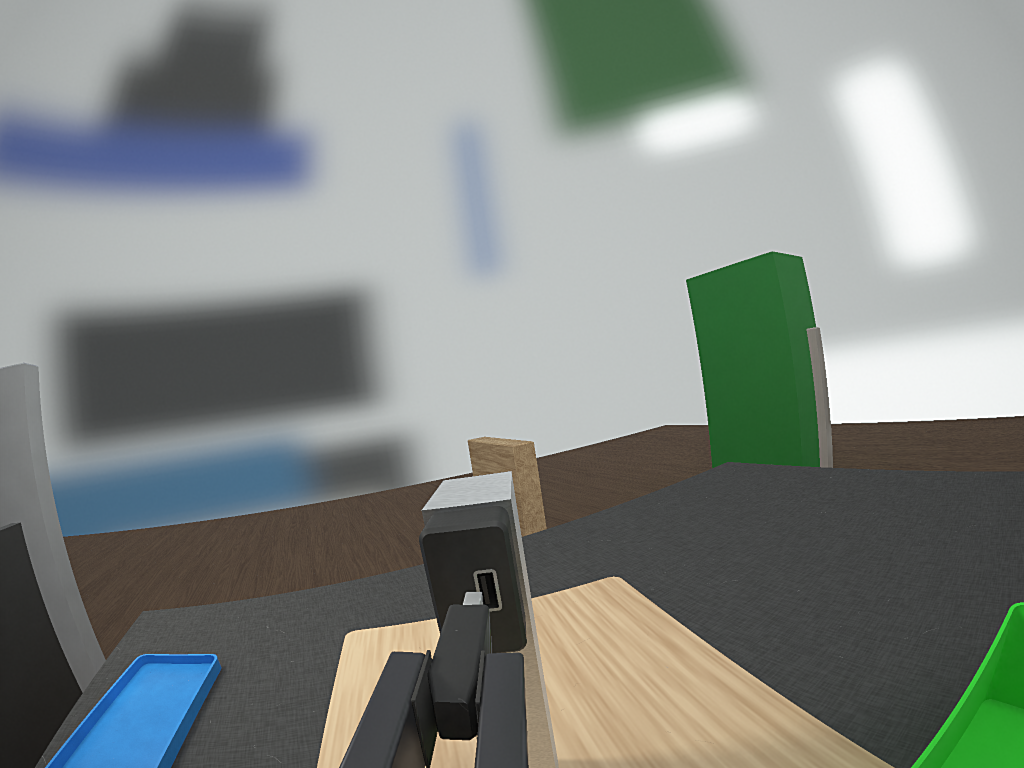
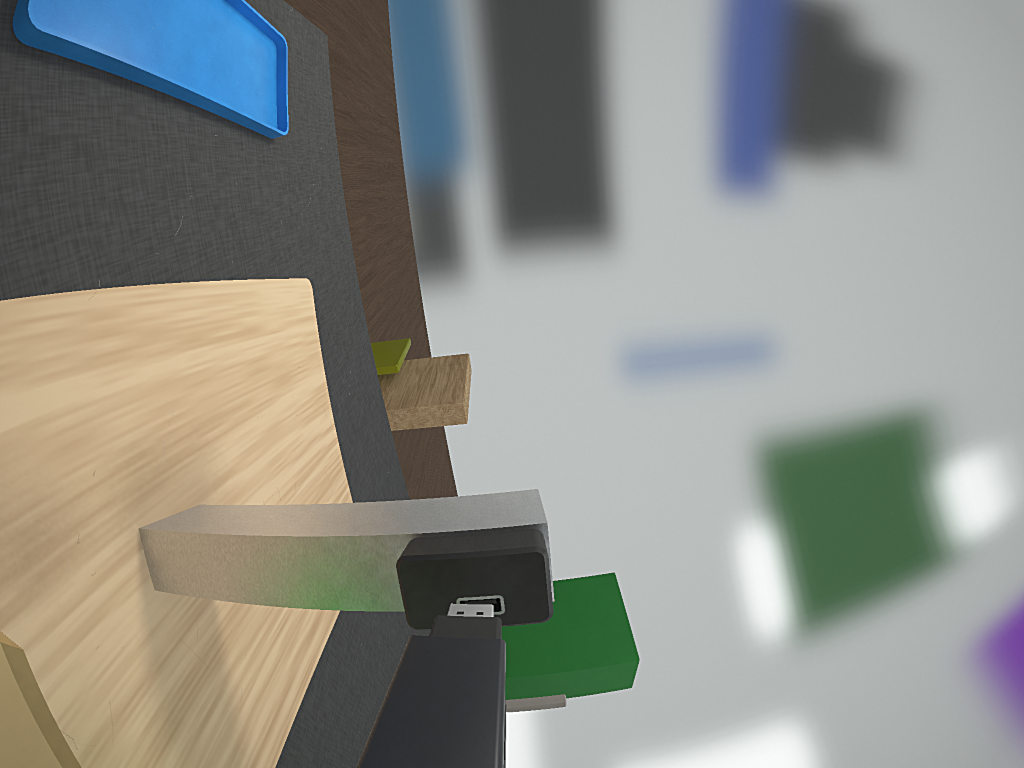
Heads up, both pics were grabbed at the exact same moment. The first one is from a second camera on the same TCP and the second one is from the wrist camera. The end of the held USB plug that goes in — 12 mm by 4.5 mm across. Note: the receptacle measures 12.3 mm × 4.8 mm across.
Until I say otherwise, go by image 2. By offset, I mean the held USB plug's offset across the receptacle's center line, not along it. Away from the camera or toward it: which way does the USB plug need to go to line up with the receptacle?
away
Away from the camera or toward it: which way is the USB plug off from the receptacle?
toward
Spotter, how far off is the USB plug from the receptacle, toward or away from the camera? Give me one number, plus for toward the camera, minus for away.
+2.9 mm
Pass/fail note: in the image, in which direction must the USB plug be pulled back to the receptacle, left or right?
Right
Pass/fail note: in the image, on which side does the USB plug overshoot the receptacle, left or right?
Left
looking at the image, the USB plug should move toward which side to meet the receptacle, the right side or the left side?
the right side
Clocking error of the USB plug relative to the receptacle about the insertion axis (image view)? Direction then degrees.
CW 5.8 deg
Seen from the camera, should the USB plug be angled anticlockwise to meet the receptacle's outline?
Yes
